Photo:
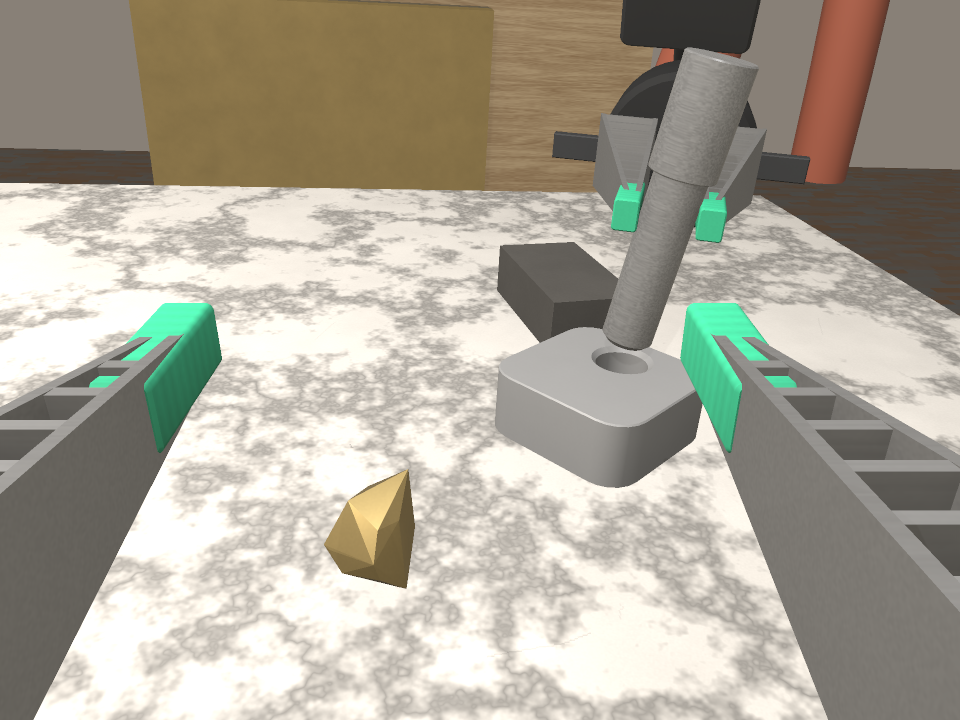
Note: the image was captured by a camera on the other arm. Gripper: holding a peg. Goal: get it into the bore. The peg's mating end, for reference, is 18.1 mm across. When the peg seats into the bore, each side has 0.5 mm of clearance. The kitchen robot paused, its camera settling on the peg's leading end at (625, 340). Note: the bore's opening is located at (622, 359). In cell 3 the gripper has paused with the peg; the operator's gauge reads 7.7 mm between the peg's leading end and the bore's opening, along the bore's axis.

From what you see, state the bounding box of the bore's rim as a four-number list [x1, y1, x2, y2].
[596, 348, 648, 371]

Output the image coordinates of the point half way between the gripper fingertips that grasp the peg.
(667, 220)

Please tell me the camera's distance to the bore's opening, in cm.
28.8 cm

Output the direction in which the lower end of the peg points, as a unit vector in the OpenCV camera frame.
[-0.20, 0.85, 0.48]

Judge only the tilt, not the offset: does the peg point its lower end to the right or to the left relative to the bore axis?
Left

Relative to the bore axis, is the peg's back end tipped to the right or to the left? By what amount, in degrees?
Right, 9 deg
